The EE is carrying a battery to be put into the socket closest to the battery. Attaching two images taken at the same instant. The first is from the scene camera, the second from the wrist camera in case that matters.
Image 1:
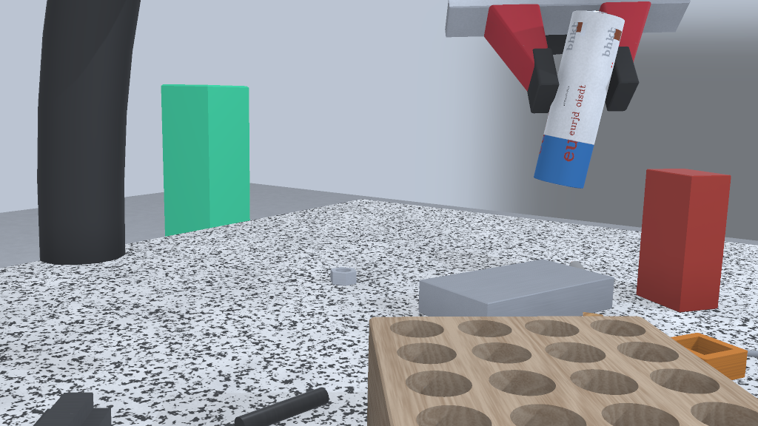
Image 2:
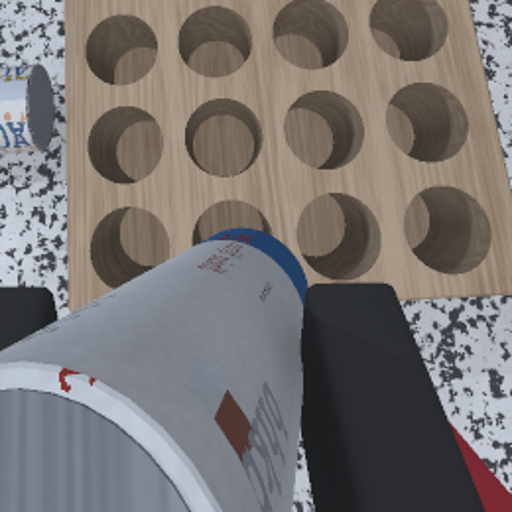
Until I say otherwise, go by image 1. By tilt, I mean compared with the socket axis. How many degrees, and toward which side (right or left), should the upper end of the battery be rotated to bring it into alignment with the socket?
10° to the left

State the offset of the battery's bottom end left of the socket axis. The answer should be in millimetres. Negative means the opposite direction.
+1

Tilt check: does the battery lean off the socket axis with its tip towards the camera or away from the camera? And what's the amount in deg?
towards, 3 deg
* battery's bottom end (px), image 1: (558, 183)
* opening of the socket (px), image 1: (551, 328)
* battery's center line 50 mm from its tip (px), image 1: (586, 65)
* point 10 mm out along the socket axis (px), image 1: (553, 305)
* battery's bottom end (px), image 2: (245, 294)
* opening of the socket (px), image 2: (232, 242)
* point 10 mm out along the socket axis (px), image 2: (233, 247)
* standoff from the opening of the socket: 64 mm
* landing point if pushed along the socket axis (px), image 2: (236, 245)
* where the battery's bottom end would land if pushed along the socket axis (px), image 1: (549, 327)

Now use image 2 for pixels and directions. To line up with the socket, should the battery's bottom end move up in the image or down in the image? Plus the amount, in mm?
up, 1 mm
